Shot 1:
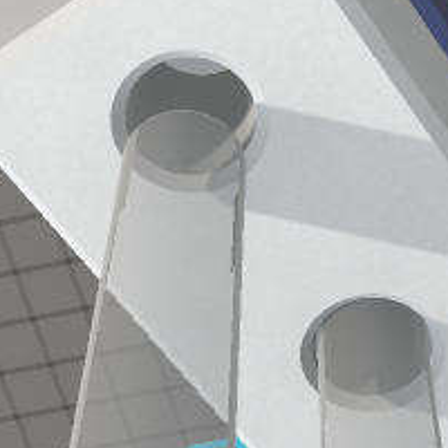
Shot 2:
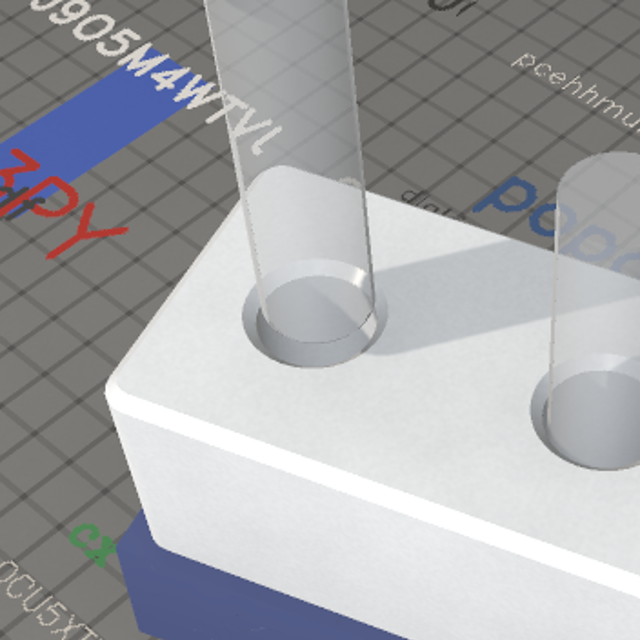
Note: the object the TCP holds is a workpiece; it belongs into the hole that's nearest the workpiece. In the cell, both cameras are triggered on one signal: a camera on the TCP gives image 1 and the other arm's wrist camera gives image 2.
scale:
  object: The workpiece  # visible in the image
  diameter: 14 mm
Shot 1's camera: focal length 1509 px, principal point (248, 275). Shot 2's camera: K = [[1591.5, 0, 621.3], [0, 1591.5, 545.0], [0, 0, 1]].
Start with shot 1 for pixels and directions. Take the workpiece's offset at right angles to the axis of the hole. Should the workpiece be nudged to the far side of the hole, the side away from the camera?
No
